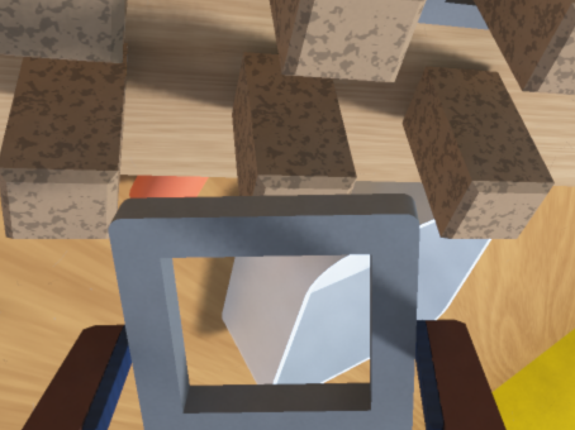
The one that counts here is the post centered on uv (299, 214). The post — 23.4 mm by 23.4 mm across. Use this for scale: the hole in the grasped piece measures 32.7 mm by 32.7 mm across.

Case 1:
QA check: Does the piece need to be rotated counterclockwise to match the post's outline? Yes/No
No

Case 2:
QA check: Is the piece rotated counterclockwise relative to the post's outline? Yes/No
Yes

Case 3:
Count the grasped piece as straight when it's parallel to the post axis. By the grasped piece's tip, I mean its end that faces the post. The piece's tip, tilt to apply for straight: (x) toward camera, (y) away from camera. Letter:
x

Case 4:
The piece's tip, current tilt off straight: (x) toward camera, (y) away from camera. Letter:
y

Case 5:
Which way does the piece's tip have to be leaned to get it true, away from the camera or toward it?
Toward

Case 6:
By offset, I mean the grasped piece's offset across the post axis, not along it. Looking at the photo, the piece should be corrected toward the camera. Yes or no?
No

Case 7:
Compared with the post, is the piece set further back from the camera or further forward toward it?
Further forward

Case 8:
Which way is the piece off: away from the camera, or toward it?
toward

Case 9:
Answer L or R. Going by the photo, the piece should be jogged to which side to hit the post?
R

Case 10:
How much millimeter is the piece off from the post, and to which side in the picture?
7.6 mm to the left

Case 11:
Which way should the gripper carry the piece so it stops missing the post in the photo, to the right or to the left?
It should carry it to the right.

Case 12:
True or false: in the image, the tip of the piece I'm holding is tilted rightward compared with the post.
True

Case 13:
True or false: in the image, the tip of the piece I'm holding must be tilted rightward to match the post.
False

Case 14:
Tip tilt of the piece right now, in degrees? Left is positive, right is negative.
-8°
